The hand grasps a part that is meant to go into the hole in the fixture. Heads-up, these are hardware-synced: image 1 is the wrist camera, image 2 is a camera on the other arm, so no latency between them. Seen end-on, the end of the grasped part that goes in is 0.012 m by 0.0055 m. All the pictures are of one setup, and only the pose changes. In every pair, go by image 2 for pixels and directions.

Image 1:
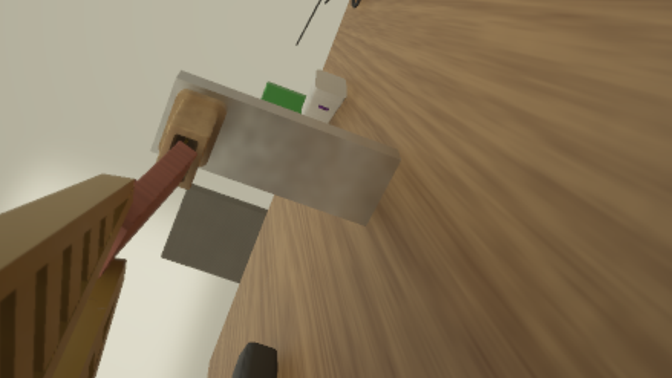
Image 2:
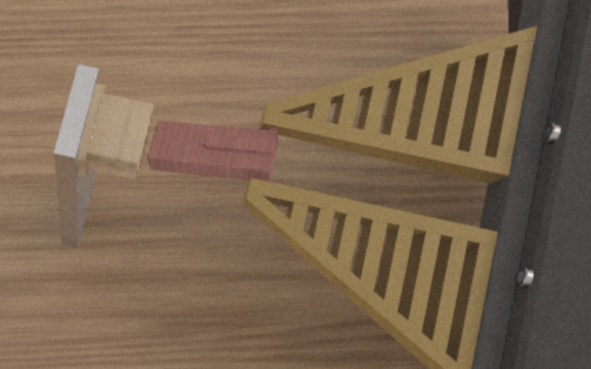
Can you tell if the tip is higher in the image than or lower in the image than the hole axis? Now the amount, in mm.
0 mm
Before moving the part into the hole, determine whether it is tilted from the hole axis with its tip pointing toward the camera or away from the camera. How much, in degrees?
12° away
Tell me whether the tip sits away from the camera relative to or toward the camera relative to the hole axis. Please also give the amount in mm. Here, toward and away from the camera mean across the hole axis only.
0 mm
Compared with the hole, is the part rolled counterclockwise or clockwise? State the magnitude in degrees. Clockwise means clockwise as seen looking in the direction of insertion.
9° clockwise
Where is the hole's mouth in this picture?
(145, 142)
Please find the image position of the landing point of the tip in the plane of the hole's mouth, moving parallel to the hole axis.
(145, 143)

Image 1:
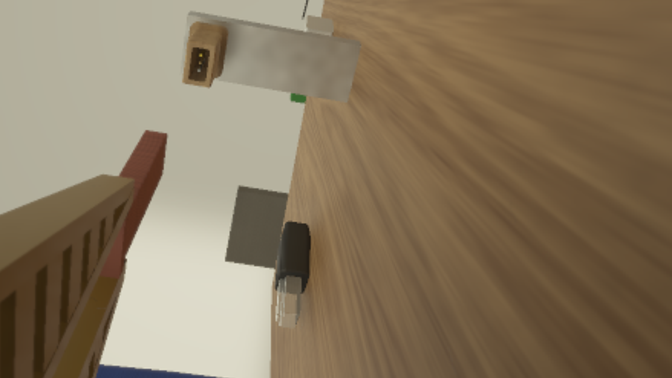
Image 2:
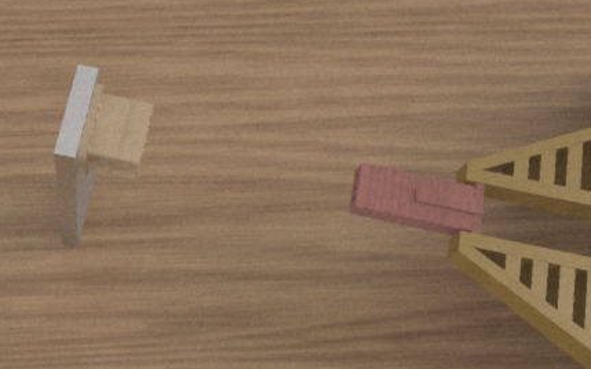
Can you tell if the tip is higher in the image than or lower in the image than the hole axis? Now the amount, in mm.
0 mm
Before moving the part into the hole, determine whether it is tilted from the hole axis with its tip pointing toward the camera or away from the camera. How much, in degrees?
0°
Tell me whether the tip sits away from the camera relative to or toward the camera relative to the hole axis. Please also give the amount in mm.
0 mm
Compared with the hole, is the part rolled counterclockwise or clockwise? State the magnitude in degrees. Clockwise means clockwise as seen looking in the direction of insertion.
0°
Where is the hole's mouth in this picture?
(145, 142)
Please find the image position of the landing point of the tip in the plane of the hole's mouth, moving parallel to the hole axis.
(145, 142)

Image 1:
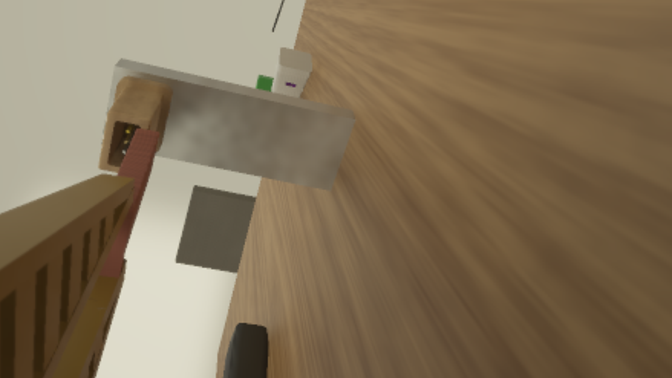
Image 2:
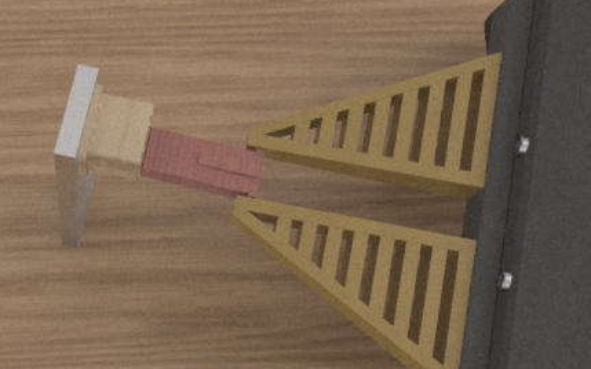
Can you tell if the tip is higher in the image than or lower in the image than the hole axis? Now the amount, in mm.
2 mm lower
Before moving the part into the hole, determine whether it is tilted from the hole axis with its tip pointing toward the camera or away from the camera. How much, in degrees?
3° toward
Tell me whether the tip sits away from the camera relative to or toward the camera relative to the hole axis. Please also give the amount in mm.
4 mm away
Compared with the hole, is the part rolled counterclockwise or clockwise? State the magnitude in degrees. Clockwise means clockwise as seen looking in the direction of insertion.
0°
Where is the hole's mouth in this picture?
(145, 142)
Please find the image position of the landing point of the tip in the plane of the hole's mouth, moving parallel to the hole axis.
(144, 151)
